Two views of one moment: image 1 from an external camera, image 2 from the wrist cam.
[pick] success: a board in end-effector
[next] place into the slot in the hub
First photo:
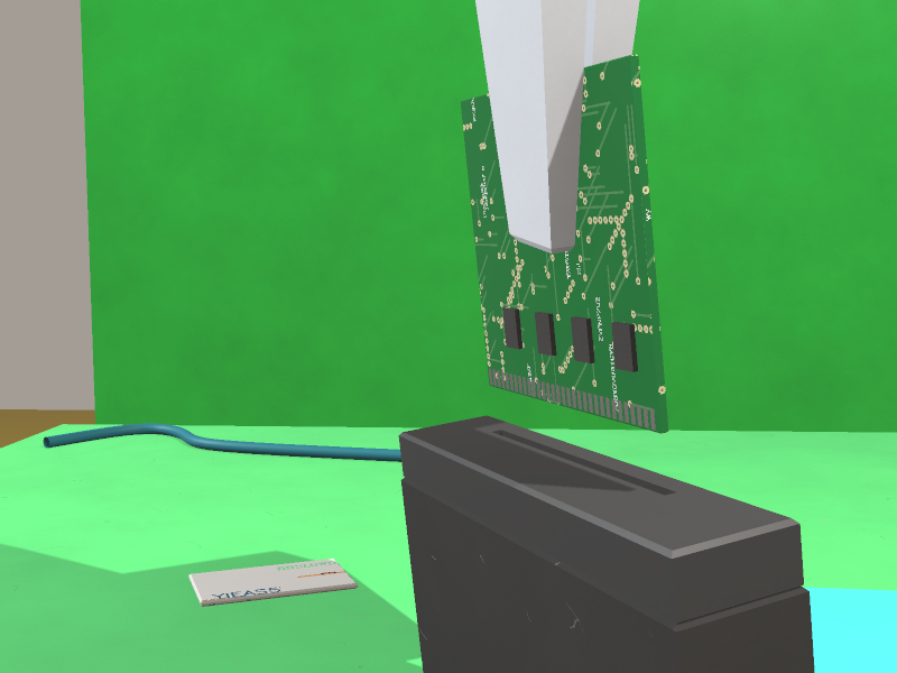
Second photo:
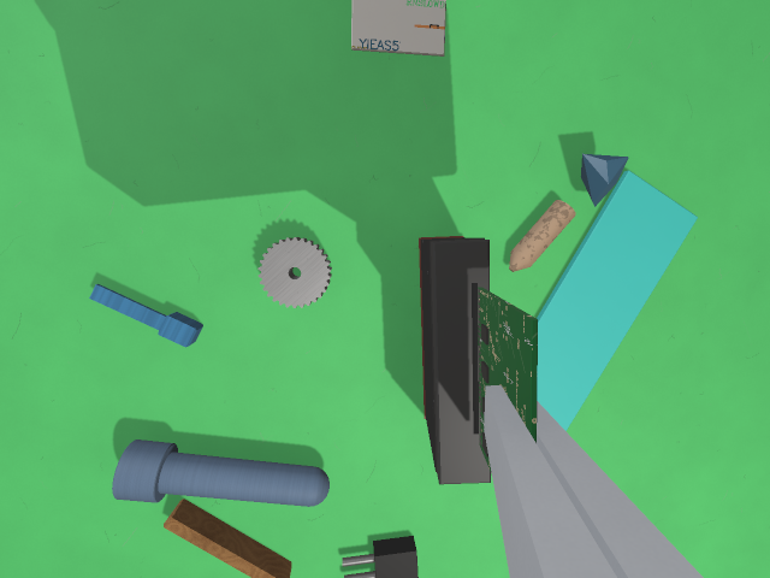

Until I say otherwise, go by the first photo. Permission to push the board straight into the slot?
Yes. It's lined up and straight, so guide it straight in.
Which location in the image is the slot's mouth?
(571, 457)
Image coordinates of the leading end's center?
(566, 405)
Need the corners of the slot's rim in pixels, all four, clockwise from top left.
(492, 432), (502, 430), (675, 491), (663, 494)
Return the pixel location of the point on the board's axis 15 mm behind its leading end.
(559, 329)
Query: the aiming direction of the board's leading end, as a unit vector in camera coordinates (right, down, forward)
[0.10, 0.99, 0.13]
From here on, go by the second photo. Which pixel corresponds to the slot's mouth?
(475, 360)
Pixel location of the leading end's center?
(480, 368)
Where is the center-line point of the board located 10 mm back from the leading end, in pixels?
(486, 377)
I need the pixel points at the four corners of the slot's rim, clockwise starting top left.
(471, 283), (477, 283), (479, 433), (473, 433)
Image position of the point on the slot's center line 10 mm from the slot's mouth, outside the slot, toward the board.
(480, 368)
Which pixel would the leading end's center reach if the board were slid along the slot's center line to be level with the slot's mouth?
(475, 360)
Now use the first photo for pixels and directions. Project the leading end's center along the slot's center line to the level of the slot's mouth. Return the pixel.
(571, 457)
